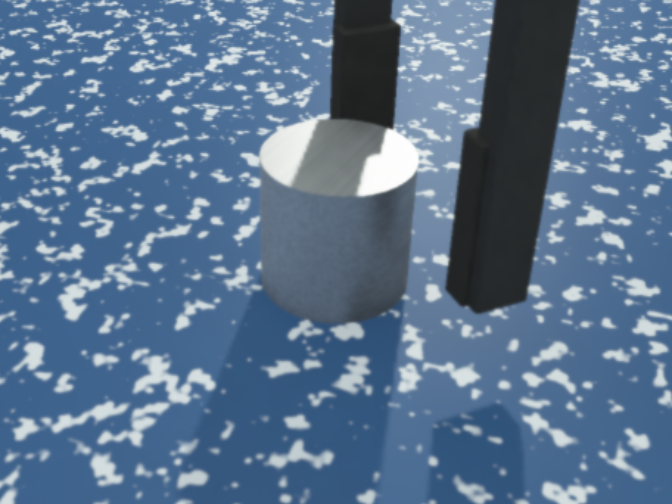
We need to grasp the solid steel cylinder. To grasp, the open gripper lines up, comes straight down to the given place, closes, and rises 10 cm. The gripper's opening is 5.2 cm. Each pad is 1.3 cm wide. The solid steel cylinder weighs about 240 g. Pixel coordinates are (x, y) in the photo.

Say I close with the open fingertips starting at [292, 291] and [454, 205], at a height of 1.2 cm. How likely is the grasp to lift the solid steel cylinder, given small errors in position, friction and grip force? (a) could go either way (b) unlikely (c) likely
c
